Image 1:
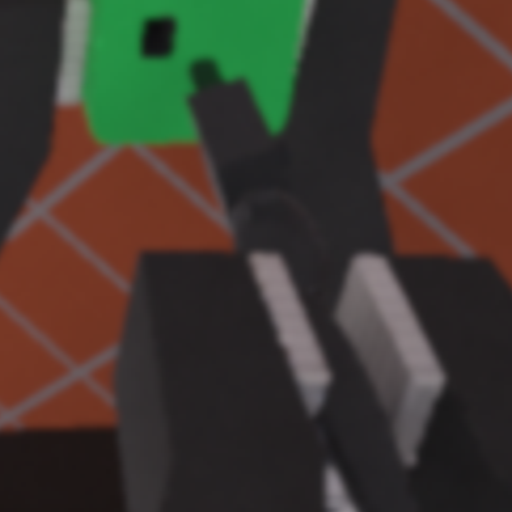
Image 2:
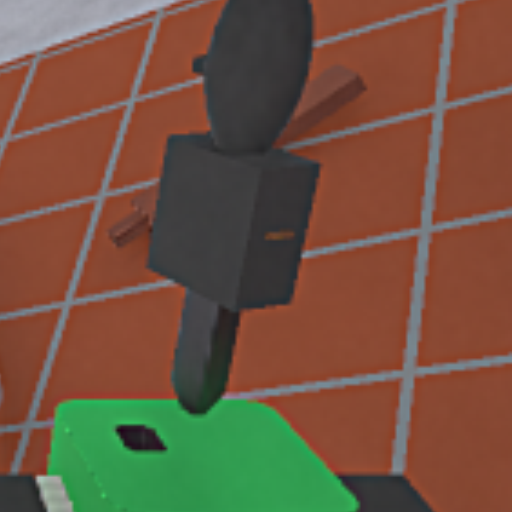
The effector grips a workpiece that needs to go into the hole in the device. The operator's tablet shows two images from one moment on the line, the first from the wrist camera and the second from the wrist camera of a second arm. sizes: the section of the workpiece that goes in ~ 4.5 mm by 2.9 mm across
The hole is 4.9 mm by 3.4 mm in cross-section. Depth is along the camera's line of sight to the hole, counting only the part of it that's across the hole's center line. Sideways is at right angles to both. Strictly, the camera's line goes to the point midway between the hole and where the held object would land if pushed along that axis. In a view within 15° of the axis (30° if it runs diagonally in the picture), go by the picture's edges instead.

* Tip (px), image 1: x=200, y=66
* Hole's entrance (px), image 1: x=158, y=37
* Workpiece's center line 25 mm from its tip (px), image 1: x=264, y=217
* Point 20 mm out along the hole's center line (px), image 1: x=202, y=152
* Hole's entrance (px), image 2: x=140, y=438
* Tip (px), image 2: x=192, y=410
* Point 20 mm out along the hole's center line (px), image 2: x=177, y=223
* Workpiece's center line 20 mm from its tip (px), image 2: x=234, y=187
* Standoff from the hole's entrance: 3.4 mm
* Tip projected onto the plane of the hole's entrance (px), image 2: x=186, y=445
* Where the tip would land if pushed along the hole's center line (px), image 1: x=192, y=48
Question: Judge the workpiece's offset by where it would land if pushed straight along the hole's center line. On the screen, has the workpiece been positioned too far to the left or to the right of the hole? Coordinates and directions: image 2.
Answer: It has been positioned too far to the right.
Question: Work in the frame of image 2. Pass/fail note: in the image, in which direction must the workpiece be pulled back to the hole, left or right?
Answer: Left
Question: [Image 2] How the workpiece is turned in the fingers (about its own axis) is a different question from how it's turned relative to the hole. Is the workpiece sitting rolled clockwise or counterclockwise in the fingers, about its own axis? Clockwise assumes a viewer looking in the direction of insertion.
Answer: Counterclockwise
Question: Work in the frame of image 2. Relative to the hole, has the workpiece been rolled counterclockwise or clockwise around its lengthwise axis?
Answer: Counterclockwise
